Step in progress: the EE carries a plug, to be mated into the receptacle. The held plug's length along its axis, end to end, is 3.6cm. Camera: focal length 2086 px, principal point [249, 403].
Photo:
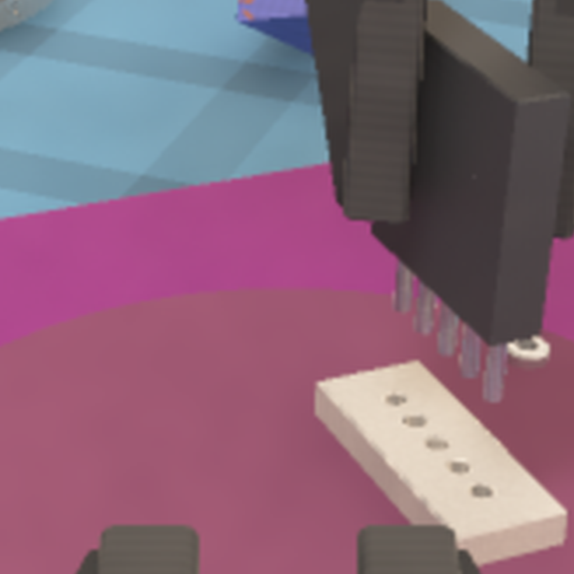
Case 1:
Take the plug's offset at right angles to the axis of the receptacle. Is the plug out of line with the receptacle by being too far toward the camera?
Yes

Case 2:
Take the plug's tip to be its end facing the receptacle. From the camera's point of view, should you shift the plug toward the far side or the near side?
The far side

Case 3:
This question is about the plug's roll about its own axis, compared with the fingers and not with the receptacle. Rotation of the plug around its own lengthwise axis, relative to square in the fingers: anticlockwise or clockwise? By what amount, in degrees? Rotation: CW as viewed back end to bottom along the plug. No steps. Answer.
32° anticlockwise

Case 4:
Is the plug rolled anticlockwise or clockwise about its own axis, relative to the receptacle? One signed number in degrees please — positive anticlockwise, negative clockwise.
0
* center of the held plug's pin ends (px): [445, 351]
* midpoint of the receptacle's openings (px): [436, 442]
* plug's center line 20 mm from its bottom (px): [462, 187]
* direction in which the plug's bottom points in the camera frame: [-0.03, 0.84, 0.53]
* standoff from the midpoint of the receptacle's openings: 13 mm
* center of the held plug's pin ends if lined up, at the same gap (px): [446, 340]
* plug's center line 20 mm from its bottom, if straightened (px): [462, 187]
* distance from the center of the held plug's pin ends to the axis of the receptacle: 2 mm
